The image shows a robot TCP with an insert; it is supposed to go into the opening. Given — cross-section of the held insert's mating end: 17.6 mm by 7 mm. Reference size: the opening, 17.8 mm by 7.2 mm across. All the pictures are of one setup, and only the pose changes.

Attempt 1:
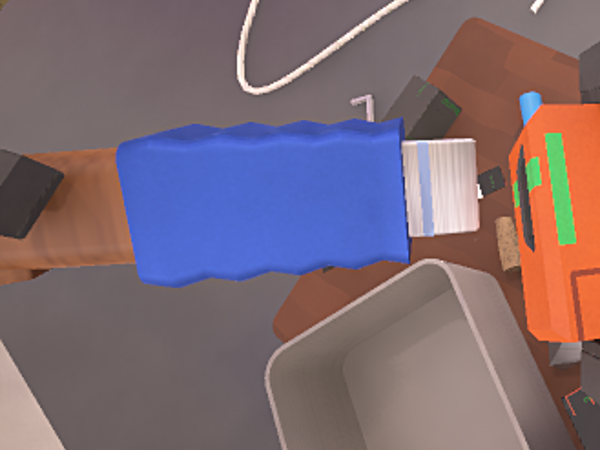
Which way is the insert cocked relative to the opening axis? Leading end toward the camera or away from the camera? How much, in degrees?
3° toward
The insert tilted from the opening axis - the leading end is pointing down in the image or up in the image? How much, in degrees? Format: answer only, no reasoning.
0°
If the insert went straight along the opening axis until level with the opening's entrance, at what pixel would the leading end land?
[511, 179]

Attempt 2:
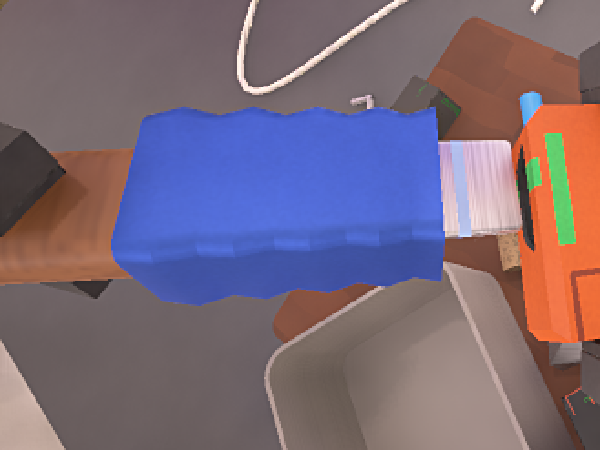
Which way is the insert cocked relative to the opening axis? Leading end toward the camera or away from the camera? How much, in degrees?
0°
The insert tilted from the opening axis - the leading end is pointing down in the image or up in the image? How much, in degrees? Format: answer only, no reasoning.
1° down
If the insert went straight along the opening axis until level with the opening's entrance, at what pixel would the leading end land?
[524, 191]

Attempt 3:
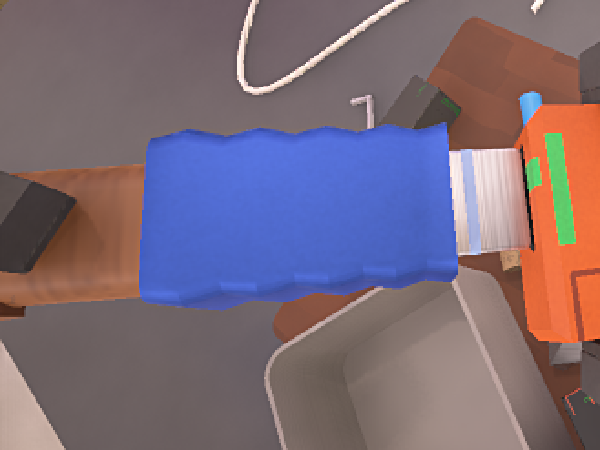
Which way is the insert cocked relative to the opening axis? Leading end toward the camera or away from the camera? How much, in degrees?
0°
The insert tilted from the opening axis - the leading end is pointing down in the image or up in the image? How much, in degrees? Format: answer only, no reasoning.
0°
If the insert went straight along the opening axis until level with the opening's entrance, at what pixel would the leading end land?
[524, 200]

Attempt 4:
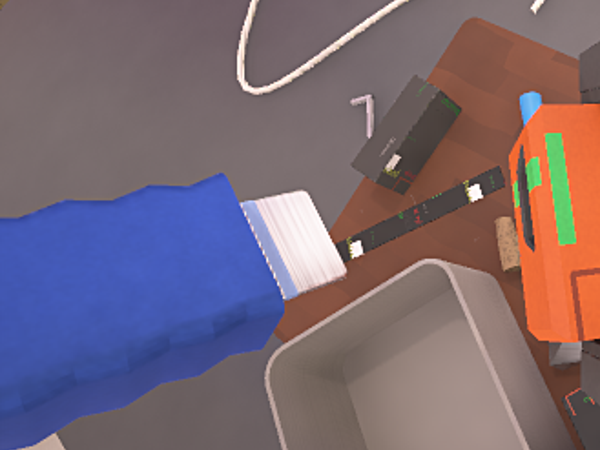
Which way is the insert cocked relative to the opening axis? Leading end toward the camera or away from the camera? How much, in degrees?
31° away
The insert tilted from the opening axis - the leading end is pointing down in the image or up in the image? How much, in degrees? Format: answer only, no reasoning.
11° up
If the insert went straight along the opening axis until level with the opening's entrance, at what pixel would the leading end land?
[514, 222]
